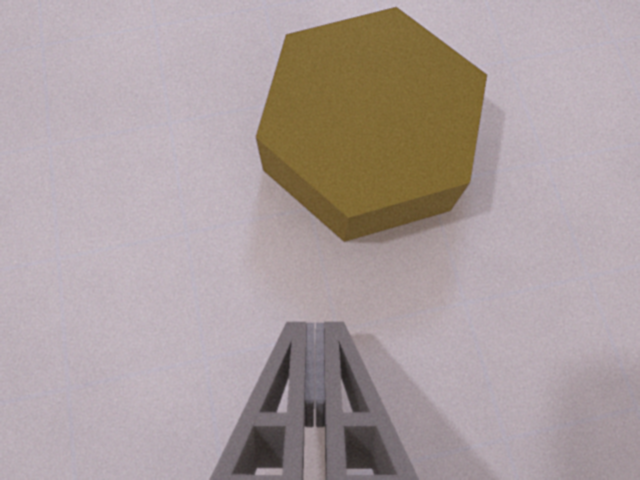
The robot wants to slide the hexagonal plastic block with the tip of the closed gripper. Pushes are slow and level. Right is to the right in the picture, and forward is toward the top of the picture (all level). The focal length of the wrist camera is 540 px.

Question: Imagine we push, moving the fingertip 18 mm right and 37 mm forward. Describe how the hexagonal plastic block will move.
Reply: It slides, and turns counterclockwise by about 10° (seen from above).
